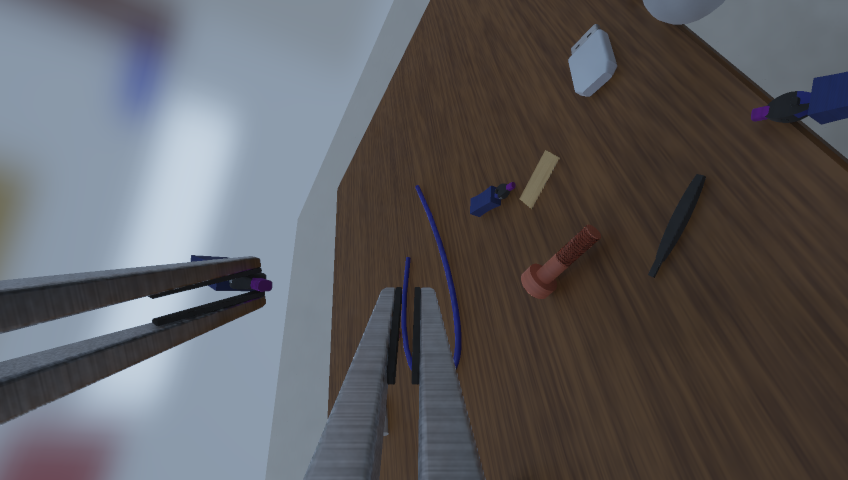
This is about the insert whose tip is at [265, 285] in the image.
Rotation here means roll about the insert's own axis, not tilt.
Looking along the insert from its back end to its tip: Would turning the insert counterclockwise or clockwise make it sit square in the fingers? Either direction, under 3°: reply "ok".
Clockwise
